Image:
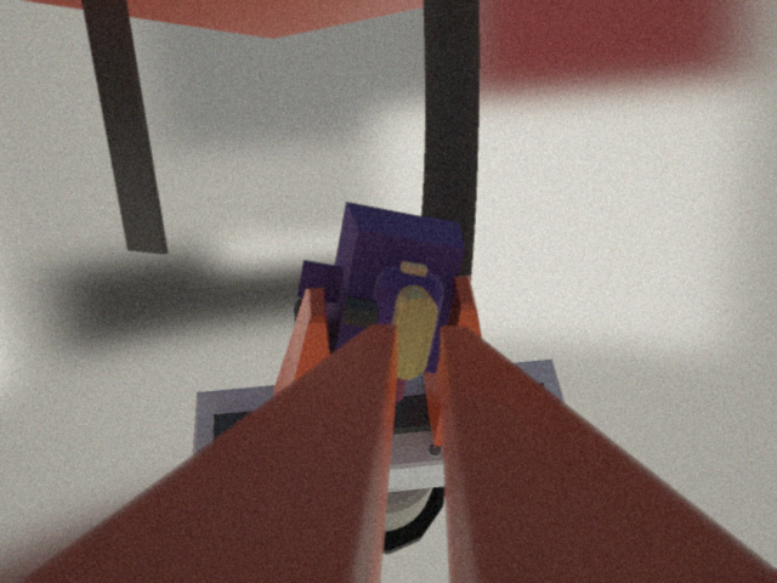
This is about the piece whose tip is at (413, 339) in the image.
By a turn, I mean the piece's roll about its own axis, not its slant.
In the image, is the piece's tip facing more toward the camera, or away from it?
Toward
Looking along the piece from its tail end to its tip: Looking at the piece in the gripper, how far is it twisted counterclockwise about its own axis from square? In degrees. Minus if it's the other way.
15
